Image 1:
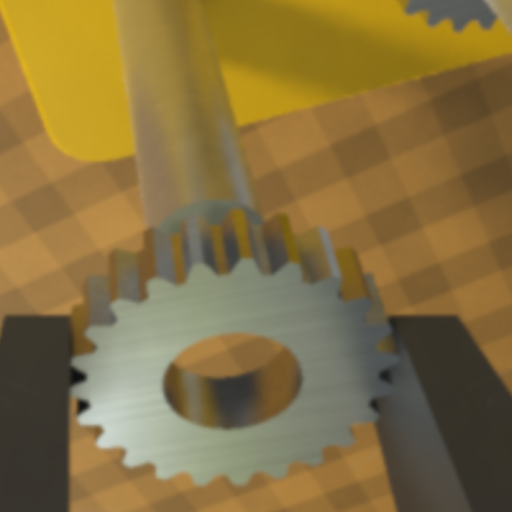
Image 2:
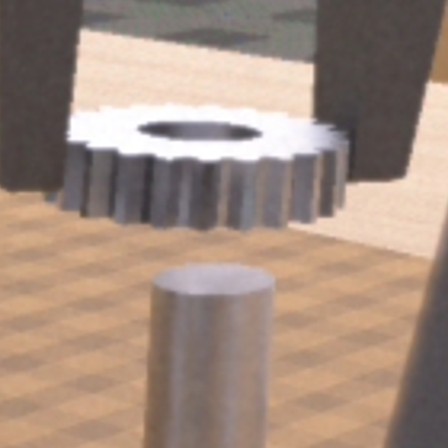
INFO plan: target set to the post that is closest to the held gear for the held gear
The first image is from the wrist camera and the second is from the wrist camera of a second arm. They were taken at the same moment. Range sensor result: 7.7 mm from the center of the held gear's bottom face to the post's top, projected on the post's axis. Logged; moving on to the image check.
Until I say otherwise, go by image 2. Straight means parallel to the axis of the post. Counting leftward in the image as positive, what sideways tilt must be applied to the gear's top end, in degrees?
2°
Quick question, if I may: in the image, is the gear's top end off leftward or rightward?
It is off 2° rightward.
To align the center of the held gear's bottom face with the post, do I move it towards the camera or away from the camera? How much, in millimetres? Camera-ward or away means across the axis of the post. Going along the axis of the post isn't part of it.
4.9 mm towards
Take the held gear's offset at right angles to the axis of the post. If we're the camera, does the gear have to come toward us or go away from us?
toward us
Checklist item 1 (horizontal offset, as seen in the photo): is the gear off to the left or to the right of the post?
Left
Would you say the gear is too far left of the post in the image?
Yes
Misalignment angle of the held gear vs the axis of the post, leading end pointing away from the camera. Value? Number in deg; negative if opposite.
-1
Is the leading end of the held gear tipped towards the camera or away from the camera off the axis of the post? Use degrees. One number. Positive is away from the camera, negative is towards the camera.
-1
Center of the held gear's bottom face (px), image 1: (224, 331)
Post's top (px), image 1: (210, 247)
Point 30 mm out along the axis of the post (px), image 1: (256, 462)
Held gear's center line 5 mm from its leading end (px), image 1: (229, 365)
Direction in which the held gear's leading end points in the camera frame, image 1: [0.00, -0.61, 0.79]
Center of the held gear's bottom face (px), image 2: (194, 198)
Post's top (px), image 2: (213, 278)
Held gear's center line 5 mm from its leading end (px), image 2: (198, 153)
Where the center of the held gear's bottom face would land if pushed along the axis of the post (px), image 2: (190, 267)
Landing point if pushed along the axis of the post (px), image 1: (214, 284)
